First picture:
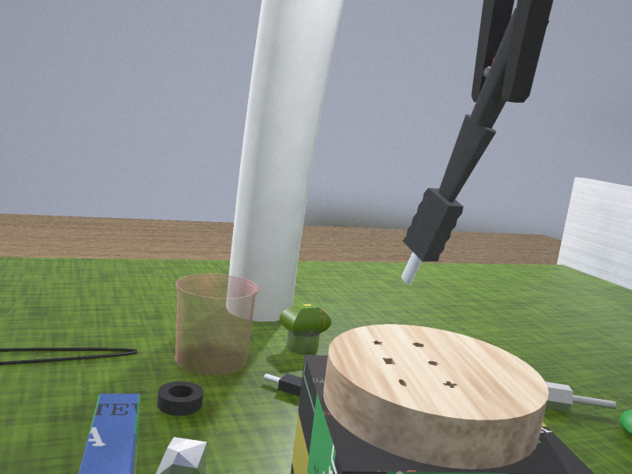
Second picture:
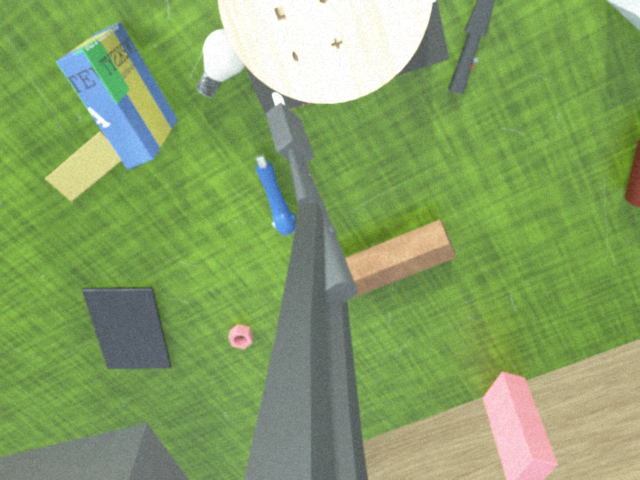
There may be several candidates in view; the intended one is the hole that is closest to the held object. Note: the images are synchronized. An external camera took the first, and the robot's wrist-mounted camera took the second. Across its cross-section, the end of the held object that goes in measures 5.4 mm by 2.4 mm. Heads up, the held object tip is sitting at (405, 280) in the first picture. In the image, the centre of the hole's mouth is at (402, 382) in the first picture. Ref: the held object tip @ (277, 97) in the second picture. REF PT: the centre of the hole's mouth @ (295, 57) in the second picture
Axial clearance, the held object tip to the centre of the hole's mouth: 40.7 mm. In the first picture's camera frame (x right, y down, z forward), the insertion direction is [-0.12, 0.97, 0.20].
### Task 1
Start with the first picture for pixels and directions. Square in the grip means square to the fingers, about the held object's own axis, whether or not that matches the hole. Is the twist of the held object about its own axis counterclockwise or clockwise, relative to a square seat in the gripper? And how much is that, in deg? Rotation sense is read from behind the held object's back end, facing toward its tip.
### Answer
24 deg counterclockwise
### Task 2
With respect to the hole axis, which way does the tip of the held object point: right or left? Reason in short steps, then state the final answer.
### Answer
Tip at (405, 280)
50 mm back along its center line: (464, 156)
If it were straight, that would be at (427, 140)
The difference has a component of 38.6 px right
At about 3.08 px/mm, that's 38.6 / 3.08 = 12.5 mm
Its back end leans asin(12.5 / 50) = 14° that way, so its tip points left
Answer: Left
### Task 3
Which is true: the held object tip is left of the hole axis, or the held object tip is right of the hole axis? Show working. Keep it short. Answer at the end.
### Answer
Tip at (405, 280), hole at (402, 382)
Gap along the axis ≈ 40.7 mm
Pushed straight in, it lands at (389, 384)
Its miss has a component of 12.4 px left
Scale that way ≈ 2.7 px/mm
Offset = 12.4 / 2.7 = 4.6 mm
Answer: Left
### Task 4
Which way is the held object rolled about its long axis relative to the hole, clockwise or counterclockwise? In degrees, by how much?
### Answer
22 deg counterclockwise
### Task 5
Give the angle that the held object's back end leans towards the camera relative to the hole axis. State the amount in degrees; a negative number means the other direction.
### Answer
15
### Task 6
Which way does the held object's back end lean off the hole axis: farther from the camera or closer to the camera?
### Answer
Closer
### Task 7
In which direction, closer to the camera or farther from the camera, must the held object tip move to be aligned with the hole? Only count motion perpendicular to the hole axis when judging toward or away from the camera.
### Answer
Farther
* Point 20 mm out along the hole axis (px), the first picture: (410, 333)
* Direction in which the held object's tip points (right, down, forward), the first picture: [-0.30, 0.83, 0.47]
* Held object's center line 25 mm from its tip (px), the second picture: (290, 137)
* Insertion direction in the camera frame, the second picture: [0.01, -0.54, 0.84]
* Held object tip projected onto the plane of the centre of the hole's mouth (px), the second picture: (284, 66)
